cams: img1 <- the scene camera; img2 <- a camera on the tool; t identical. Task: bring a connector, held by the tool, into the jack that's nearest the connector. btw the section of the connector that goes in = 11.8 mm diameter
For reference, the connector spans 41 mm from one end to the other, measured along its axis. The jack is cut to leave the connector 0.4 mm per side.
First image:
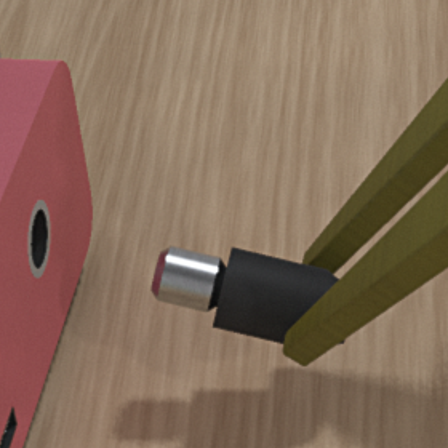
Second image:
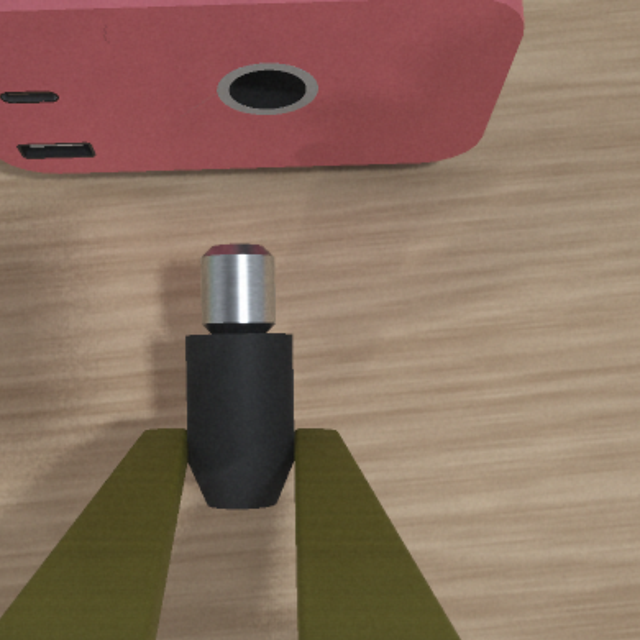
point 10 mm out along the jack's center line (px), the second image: (269, 147)
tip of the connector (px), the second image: (237, 246)
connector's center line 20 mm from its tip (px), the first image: (250, 293)
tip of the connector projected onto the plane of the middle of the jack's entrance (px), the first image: (34, 265)
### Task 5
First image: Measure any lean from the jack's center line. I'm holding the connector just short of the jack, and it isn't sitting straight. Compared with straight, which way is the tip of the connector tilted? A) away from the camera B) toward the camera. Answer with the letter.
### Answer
B
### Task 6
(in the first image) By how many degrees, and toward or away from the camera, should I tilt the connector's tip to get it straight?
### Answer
9.2 degrees, away from the camera.
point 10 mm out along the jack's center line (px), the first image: (85, 240)
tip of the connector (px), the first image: (155, 271)
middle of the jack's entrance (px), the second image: (267, 90)
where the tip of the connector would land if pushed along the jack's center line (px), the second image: (234, 99)
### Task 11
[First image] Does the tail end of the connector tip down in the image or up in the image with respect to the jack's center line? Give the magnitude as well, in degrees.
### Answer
11.0 deg down
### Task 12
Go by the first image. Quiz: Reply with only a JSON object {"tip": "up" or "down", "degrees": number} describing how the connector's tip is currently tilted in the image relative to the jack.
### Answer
{"tip": "up", "degrees": 11.0}
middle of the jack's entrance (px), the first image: (39, 238)
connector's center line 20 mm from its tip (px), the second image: (239, 372)
